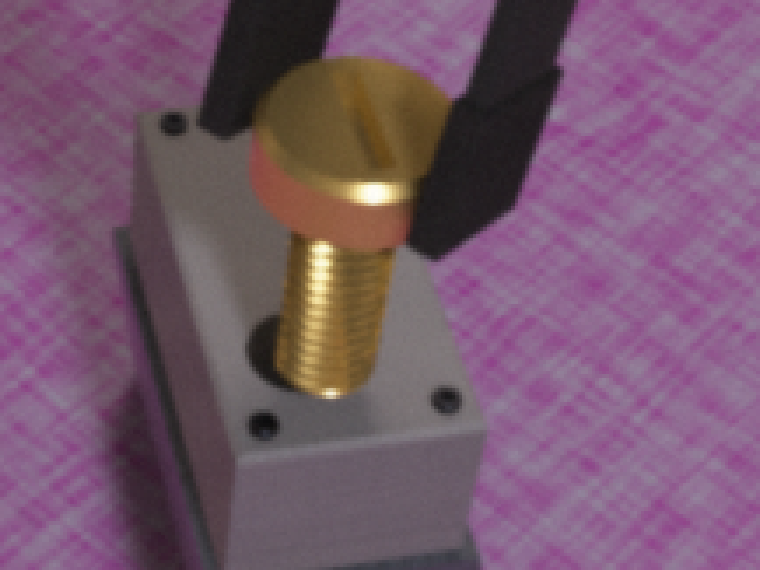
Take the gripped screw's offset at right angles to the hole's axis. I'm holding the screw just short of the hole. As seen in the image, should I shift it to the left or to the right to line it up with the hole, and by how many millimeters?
To the left, 4.1 mm

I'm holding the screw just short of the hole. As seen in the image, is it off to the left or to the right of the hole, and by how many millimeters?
To the right, 4.1 mm

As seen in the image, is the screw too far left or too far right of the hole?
Too far right

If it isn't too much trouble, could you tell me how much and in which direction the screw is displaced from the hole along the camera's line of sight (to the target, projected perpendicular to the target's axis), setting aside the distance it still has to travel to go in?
7.4 mm toward the camera

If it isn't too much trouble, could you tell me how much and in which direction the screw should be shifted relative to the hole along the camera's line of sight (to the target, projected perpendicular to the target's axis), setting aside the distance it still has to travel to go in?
7.4 mm away from the camera

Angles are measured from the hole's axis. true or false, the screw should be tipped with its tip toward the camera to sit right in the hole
false

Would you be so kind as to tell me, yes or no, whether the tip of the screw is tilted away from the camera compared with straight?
No
